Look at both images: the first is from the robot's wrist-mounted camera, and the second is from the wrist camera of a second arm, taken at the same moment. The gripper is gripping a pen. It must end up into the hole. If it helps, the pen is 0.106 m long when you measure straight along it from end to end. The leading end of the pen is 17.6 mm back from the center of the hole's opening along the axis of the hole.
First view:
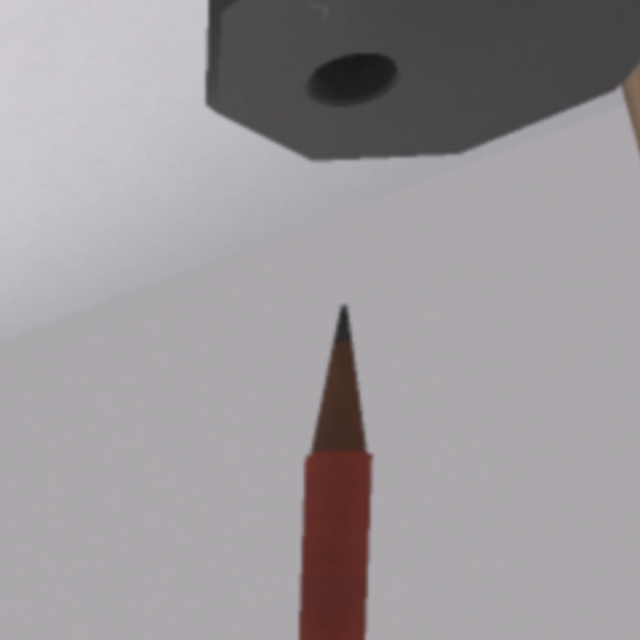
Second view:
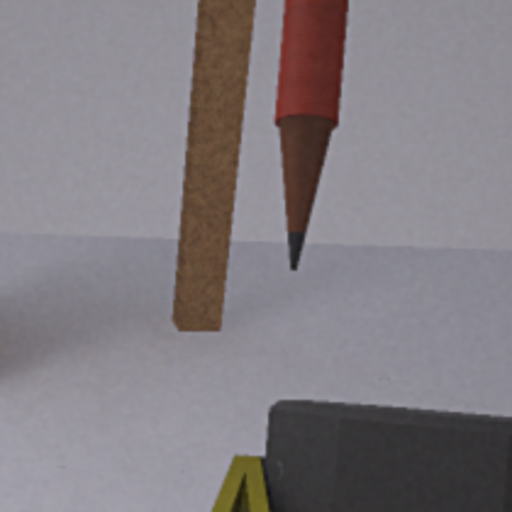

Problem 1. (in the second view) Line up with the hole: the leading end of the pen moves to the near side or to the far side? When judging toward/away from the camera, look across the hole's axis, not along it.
Far side
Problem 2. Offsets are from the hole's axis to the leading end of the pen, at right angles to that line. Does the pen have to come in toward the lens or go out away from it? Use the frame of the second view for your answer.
out
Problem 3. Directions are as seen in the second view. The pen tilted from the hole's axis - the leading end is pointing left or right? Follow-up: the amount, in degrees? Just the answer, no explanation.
0.0 degrees
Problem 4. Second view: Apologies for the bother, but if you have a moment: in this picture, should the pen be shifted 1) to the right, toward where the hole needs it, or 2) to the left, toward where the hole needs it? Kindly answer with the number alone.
1
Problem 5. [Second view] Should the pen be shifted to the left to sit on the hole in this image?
No
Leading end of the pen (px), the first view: (344, 305)
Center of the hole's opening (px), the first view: (352, 81)
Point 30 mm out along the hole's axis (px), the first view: (341, 361)
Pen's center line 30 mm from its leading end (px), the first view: (335, 537)
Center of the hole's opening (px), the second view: (391, 408)
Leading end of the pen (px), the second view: (293, 269)
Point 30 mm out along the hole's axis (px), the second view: (409, 203)
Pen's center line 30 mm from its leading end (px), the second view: (312, 45)
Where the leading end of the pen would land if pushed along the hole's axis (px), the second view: (282, 400)
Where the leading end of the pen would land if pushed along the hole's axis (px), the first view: (349, 168)
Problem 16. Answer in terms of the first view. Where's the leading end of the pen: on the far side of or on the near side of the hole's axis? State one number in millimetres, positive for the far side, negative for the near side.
19.8
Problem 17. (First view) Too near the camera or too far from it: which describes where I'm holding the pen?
Too far from it.
